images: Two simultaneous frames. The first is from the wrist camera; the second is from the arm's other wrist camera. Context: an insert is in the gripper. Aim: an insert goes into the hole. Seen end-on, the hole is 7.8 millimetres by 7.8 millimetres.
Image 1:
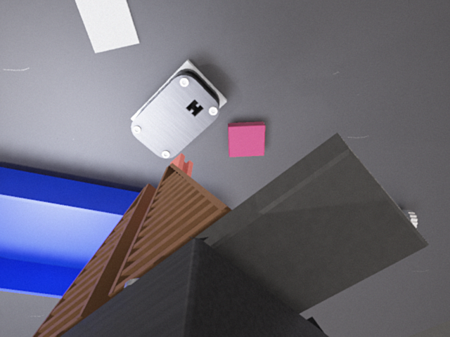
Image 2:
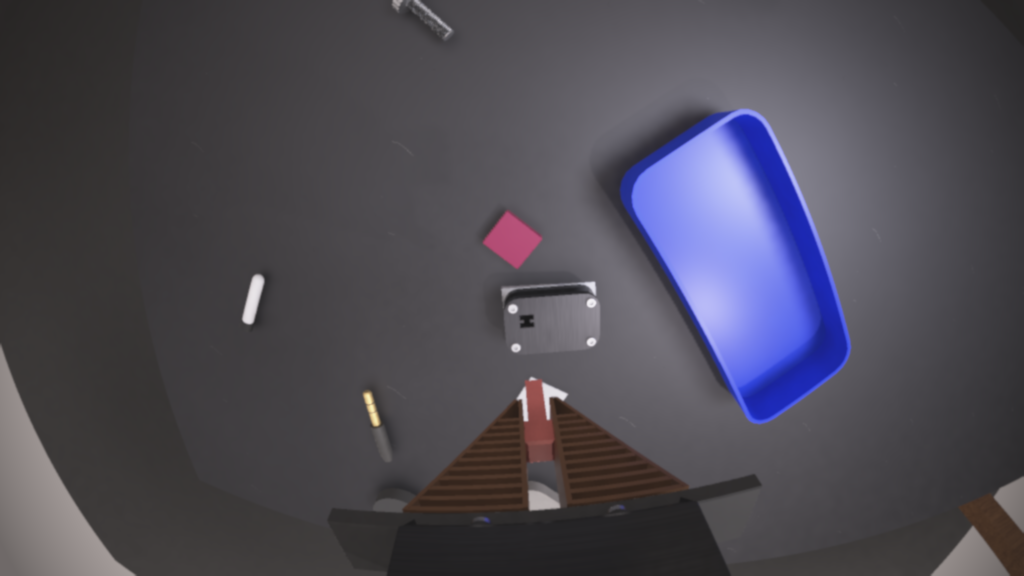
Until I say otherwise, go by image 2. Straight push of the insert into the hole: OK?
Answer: Yes. It's lined up and straight, so push it straight in.
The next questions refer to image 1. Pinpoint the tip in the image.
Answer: (181, 162)
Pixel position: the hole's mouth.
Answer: (194, 108)
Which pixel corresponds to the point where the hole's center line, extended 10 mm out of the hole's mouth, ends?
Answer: (193, 113)
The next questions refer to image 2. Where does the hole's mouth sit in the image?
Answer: (526, 321)
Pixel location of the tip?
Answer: (533, 387)
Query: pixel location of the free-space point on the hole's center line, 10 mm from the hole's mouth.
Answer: (527, 328)
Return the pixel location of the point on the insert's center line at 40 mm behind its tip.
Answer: (540, 447)
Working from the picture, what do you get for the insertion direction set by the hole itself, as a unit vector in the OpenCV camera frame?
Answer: [-0.01, -0.33, 0.95]
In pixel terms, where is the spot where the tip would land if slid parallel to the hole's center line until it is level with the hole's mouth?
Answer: (526, 321)
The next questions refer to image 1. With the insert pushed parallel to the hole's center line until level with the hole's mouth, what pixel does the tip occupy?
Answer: (194, 108)
